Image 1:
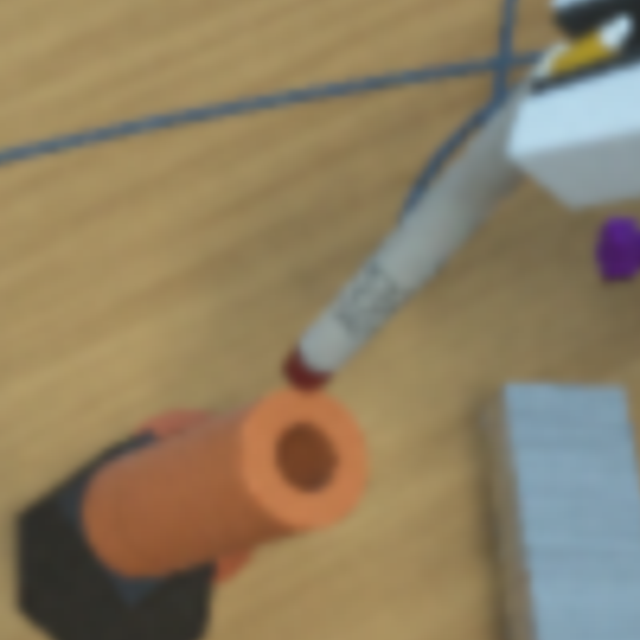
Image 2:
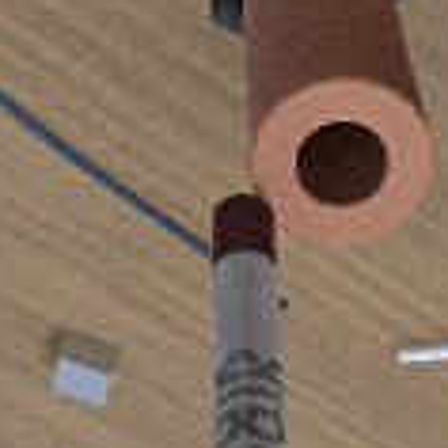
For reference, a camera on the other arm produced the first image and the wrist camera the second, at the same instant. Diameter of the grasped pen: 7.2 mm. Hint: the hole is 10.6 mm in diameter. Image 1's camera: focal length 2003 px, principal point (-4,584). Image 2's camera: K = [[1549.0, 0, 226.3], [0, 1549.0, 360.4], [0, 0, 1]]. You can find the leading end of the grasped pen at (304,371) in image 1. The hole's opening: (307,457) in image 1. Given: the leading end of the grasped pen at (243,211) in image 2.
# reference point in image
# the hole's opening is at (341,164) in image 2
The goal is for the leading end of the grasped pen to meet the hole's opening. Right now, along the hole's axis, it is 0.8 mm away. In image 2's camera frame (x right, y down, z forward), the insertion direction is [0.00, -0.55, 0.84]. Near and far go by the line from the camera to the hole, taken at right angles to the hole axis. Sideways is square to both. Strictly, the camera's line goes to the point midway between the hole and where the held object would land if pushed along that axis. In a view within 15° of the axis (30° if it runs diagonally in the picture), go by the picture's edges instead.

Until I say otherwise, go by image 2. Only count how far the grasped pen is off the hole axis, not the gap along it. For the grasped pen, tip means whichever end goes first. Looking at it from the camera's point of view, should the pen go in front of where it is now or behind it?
front

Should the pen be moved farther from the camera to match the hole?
No

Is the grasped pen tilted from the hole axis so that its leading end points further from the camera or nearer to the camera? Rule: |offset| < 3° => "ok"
nearer

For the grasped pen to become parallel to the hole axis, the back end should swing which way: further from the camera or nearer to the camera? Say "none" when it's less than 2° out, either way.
nearer
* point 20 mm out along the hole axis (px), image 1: (382,430)
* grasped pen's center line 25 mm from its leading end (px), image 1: (358,313)
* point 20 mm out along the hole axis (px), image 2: (354,250)
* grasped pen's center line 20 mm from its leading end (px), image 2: (247,336)
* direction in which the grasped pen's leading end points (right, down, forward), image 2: [-0.01, -0.74, 0.68]
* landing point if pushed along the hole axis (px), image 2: (243,208)
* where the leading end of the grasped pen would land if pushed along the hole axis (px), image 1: (301,373)

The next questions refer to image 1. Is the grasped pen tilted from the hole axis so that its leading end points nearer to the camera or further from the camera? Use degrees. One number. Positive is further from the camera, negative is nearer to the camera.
10

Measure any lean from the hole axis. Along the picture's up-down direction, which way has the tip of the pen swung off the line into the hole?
Downward

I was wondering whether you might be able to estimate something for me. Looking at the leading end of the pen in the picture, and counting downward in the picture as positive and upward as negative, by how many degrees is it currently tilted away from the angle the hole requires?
+10°
